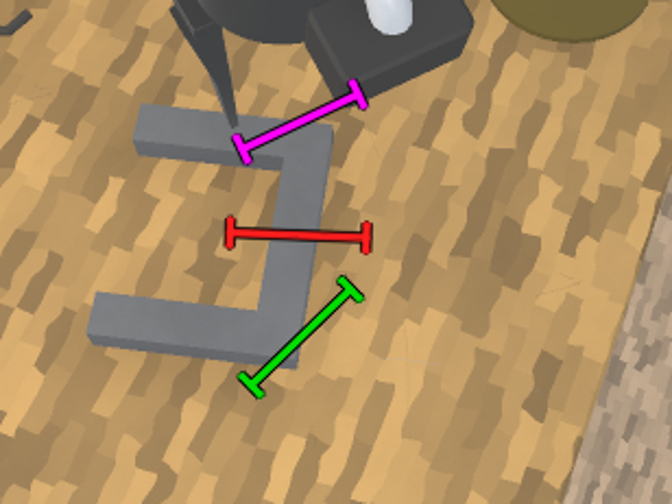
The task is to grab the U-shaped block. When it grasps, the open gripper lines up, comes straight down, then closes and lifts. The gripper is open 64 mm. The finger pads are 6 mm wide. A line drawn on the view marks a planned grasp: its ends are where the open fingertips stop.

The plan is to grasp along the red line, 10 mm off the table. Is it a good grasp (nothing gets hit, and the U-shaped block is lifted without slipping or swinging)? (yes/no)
yes
